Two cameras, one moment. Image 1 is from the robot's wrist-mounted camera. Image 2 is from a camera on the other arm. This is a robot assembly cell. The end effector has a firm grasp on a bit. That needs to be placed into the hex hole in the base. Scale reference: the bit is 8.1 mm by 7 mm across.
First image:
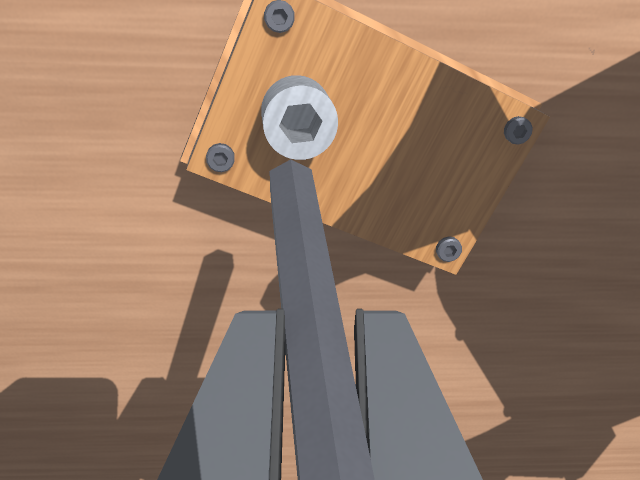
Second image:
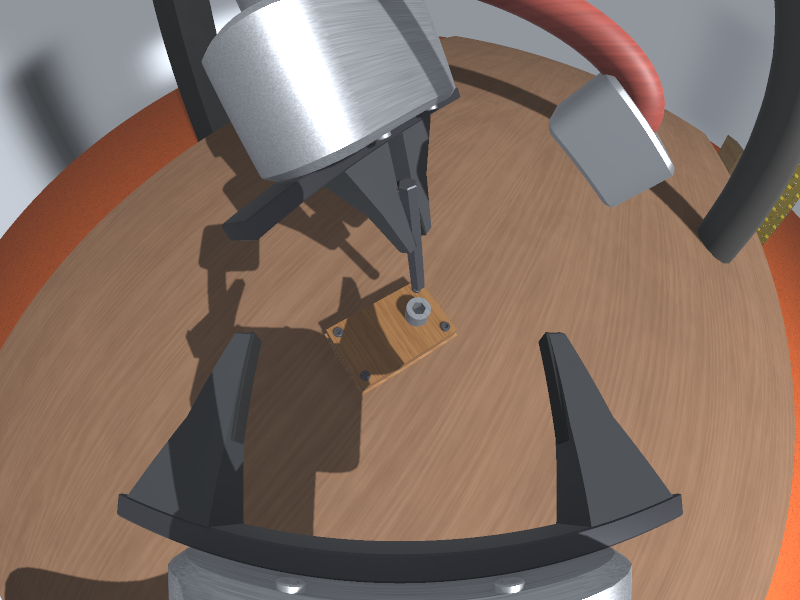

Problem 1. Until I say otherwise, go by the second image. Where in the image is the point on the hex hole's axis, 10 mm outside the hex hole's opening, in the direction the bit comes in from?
[421, 300]
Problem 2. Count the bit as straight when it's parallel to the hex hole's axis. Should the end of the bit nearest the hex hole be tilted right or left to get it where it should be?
left
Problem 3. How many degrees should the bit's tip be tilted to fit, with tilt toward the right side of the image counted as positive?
-12°
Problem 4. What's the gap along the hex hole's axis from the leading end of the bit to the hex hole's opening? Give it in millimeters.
17.6 mm
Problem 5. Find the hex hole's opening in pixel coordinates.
[418, 308]
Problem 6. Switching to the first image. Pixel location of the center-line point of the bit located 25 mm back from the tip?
[304, 272]
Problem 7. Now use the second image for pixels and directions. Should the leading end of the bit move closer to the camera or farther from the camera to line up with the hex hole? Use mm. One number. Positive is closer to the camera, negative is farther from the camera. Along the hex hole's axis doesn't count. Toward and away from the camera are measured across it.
4.6
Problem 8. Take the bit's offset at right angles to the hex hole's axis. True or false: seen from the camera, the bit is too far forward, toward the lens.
False
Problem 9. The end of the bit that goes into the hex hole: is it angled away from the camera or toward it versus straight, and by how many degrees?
Toward the camera, 3°
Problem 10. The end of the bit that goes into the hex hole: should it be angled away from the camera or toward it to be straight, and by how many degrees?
Away from the camera, 3°
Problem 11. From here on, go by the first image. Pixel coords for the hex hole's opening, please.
[300, 123]
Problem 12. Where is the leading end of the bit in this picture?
[290, 179]
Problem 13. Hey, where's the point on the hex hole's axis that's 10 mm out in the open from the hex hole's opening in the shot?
[305, 137]
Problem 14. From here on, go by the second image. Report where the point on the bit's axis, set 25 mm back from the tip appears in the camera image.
[415, 254]
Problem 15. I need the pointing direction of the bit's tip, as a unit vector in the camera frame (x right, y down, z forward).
[0.10, 0.54, 0.83]
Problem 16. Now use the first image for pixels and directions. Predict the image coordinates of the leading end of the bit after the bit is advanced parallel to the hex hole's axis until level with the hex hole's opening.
[283, 149]
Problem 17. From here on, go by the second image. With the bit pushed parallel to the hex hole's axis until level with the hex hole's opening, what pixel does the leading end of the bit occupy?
[414, 299]
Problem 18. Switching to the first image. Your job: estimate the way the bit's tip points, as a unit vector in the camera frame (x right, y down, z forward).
[-0.11, -0.59, 0.80]
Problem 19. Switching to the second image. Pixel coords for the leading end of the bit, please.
[418, 285]
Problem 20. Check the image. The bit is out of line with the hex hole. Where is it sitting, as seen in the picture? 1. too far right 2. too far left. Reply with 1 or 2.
2
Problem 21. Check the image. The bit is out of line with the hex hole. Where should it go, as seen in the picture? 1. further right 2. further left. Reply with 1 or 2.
1
